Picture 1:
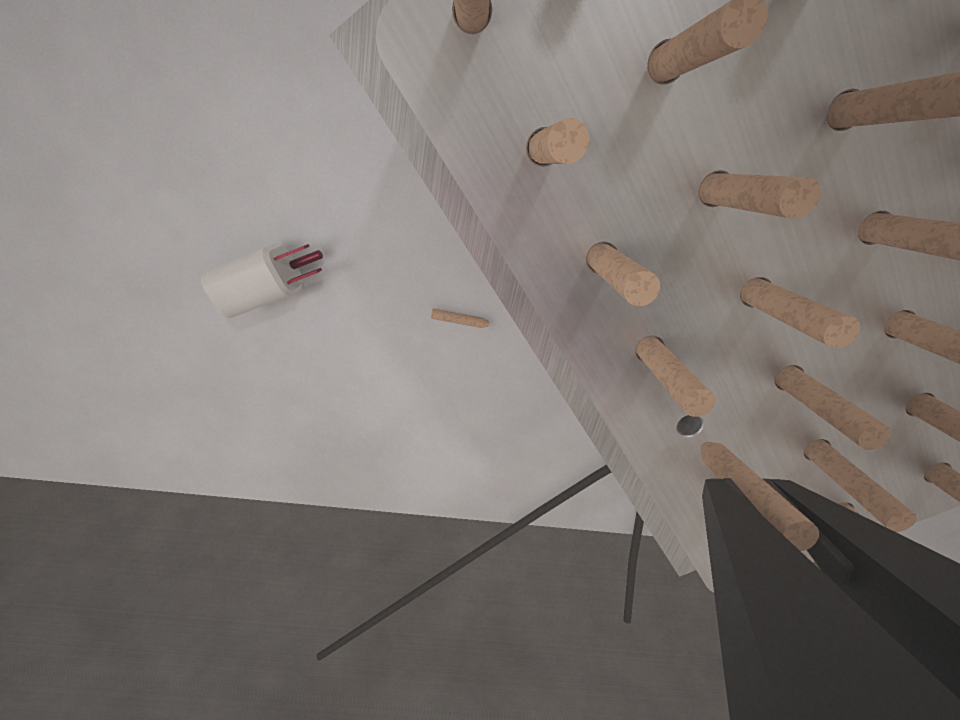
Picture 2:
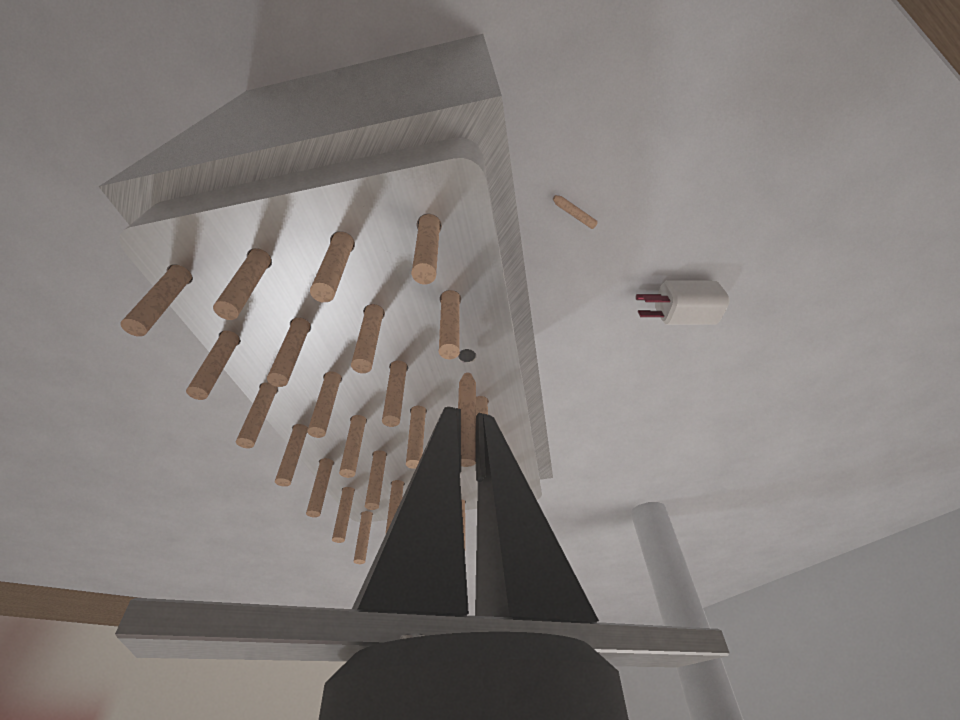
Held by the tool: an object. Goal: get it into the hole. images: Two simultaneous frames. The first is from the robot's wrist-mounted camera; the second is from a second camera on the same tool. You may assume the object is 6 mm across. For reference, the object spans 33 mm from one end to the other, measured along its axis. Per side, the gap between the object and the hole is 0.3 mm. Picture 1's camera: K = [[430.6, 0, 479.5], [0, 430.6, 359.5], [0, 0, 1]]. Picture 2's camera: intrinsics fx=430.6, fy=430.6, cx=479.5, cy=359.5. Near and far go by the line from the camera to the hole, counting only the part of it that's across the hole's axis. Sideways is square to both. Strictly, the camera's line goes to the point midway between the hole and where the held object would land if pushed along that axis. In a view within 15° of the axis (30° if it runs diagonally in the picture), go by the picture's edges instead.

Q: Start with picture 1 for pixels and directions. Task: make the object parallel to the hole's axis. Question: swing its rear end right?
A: no
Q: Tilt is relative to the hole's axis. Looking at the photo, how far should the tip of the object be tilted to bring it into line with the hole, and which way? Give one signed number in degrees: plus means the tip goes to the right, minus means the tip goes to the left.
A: 5°
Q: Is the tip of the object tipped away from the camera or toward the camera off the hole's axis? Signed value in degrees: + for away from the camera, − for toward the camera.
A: 8
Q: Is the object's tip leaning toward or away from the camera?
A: It's leaning away from the camera.
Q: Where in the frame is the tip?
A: (706, 447)
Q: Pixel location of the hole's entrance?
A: (690, 425)
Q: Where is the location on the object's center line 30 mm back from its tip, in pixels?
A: (789, 525)
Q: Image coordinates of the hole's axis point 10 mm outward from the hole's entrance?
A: (708, 448)
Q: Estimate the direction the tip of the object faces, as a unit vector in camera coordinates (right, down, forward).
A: [0.03, -0.26, 0.96]
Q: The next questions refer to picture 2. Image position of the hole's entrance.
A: (466, 356)
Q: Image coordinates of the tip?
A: (467, 375)
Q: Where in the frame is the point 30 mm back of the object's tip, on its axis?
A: (465, 454)
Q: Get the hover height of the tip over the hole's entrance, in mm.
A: 9.5 mm
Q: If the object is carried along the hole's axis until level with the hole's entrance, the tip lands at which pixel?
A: (467, 356)
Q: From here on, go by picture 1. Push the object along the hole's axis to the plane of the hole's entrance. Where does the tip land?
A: (689, 425)
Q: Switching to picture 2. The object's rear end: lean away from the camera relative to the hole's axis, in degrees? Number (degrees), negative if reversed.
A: 9
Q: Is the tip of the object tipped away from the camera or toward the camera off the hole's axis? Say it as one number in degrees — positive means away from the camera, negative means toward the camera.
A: -9
